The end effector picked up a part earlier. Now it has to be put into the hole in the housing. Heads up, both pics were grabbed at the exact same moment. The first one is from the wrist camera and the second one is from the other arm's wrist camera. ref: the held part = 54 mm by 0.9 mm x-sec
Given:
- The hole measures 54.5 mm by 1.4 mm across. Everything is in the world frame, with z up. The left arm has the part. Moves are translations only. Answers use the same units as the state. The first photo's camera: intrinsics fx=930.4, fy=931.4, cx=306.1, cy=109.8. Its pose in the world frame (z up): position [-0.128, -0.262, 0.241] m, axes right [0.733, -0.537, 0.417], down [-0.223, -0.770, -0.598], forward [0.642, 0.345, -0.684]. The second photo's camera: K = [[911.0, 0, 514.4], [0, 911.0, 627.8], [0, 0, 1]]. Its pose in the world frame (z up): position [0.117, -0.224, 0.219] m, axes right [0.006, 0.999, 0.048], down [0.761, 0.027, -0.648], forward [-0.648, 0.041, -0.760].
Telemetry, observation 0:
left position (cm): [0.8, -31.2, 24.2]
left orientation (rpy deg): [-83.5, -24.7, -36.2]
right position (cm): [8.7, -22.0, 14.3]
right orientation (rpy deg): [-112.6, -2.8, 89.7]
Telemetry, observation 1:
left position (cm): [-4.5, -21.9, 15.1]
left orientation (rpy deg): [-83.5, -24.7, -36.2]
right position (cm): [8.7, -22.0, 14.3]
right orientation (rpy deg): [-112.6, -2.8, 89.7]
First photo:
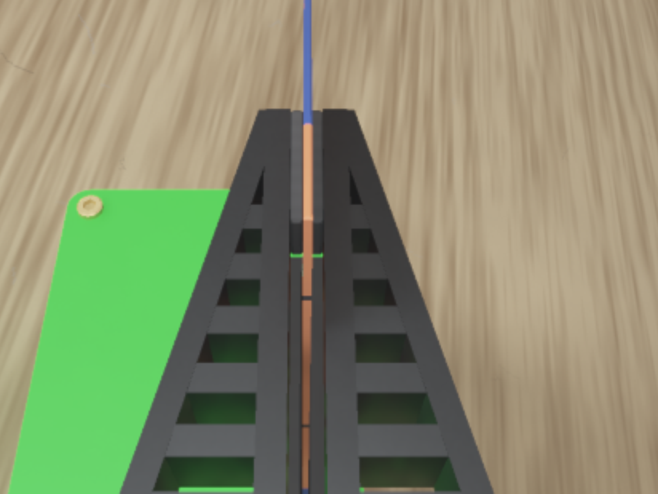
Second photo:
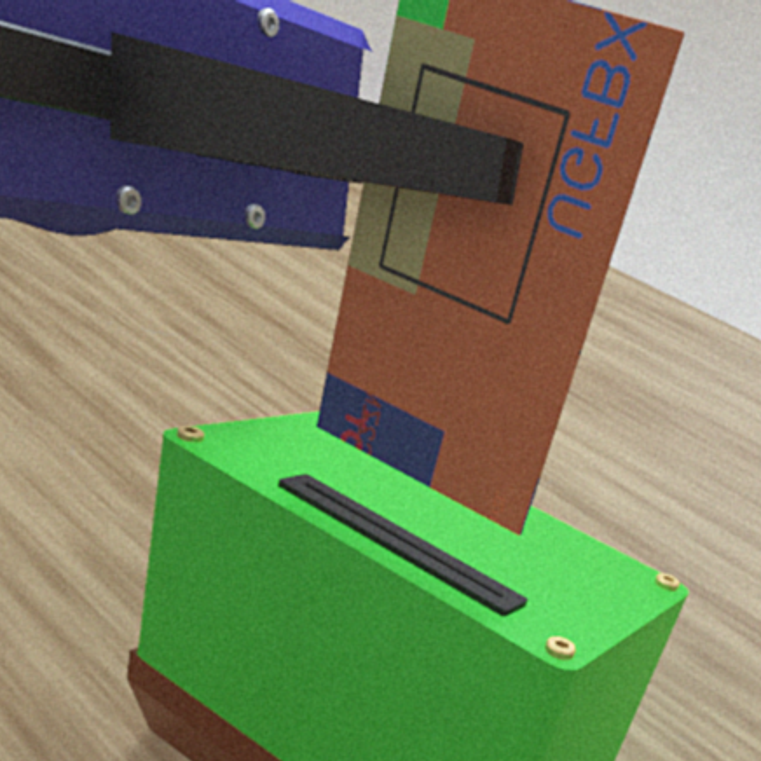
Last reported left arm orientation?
[-83.5, -24.7, -36.2]

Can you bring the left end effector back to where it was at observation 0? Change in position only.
[5.3, -9.3, 9.1]

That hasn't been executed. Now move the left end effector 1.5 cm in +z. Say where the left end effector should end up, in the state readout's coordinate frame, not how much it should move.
[-4.5, -21.9, 16.6]
